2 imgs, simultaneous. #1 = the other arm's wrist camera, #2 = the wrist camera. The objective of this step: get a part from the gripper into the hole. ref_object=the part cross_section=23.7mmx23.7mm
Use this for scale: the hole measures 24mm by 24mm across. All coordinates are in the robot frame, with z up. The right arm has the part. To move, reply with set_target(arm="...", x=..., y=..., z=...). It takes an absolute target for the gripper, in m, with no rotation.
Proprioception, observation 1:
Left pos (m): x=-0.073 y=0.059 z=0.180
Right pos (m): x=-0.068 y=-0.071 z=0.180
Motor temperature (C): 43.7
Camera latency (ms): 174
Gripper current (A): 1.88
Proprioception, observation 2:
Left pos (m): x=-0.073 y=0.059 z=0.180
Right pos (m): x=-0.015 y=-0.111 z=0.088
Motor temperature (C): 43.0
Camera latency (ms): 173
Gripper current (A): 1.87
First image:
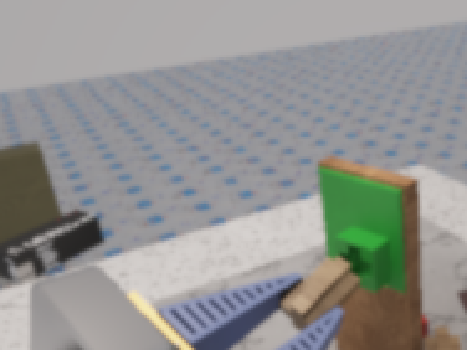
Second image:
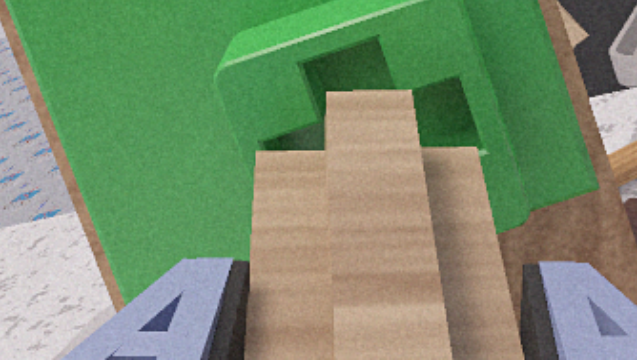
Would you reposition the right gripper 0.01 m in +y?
set_target(arm="right", x=-0.015, y=-0.101, z=0.088)
